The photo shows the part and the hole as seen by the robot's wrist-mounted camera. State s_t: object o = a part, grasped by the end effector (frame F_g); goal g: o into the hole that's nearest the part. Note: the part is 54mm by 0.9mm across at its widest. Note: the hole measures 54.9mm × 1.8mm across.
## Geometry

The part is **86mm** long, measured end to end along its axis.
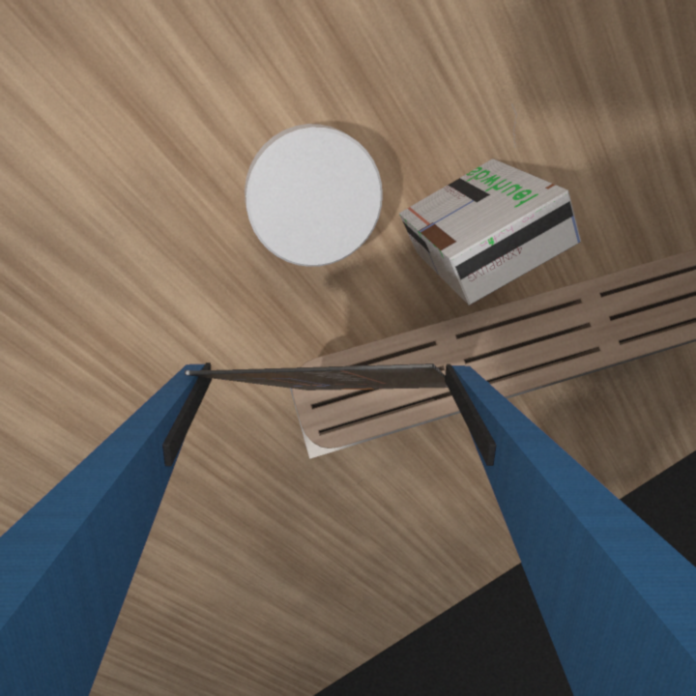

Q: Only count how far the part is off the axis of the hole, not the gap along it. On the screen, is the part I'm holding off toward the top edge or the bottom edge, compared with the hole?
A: bottom
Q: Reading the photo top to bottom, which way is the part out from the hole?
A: Toward the bottom
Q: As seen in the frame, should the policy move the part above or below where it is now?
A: Above
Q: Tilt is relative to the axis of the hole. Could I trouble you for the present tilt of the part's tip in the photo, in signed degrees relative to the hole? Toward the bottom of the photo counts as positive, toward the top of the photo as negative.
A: -4°
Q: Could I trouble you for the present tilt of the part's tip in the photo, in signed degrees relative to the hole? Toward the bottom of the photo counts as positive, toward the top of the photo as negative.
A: -4°
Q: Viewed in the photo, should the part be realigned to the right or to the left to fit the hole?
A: Right
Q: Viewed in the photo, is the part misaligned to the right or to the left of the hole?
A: Left
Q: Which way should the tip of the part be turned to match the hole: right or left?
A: Left
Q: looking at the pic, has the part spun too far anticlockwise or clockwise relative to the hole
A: clockwise
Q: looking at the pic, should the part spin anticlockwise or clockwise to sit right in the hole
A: anticlockwise
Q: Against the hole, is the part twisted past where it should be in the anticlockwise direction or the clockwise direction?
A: clockwise
